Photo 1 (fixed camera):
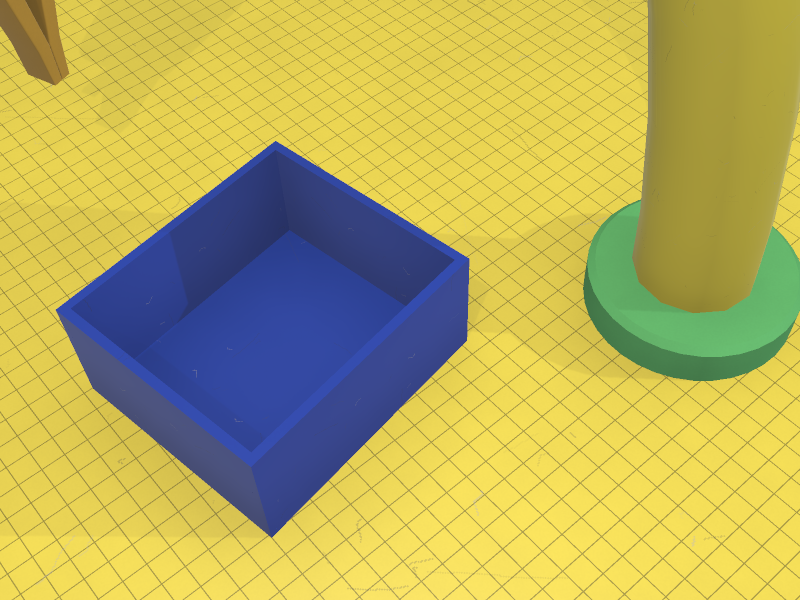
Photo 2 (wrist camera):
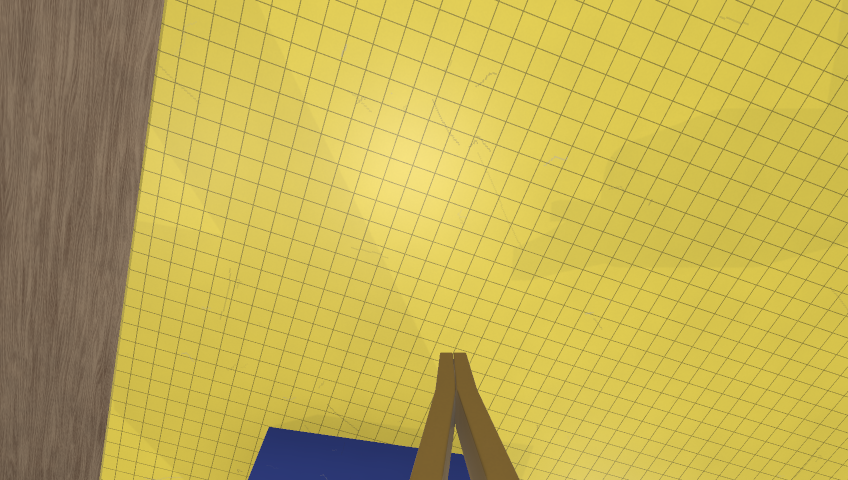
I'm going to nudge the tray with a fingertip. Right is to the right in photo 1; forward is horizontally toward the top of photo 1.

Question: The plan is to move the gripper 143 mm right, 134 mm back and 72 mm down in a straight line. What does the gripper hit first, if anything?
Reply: The tray
